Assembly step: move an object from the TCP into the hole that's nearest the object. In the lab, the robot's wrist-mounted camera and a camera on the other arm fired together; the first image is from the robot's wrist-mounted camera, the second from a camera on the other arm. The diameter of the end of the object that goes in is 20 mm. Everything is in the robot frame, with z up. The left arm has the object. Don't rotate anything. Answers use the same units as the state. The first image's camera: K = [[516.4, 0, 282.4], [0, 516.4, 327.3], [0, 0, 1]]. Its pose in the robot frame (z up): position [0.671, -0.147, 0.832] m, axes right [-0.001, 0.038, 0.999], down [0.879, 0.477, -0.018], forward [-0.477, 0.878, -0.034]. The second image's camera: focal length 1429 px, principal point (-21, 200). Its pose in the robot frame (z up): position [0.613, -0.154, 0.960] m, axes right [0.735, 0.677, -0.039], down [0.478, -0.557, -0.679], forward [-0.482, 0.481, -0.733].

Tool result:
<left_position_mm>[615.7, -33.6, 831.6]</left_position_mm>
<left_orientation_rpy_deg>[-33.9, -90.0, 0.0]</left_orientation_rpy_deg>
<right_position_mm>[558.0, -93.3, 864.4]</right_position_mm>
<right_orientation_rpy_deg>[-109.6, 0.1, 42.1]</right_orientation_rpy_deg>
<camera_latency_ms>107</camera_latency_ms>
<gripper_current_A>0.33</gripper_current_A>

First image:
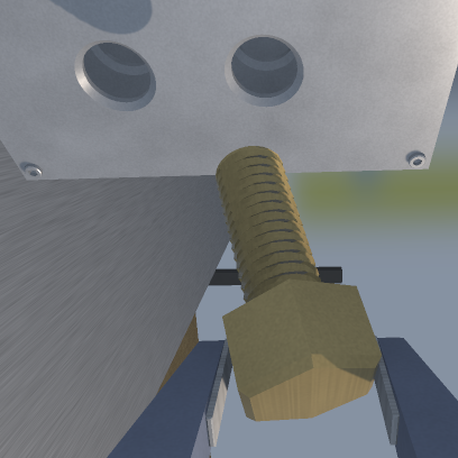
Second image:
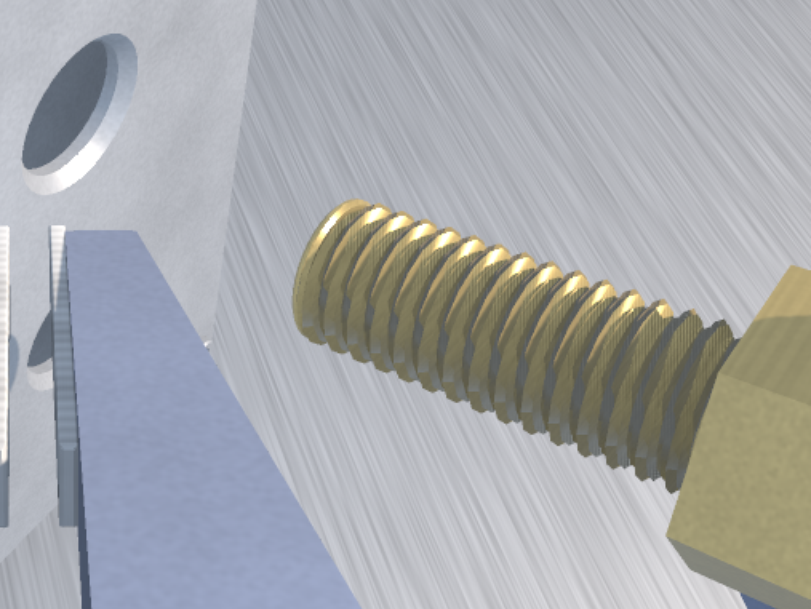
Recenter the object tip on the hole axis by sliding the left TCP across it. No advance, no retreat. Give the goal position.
[615.7, -35.9, 835.5]

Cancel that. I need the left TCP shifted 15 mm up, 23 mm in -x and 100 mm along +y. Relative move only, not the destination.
[-23.0, 100.0, 15.0]
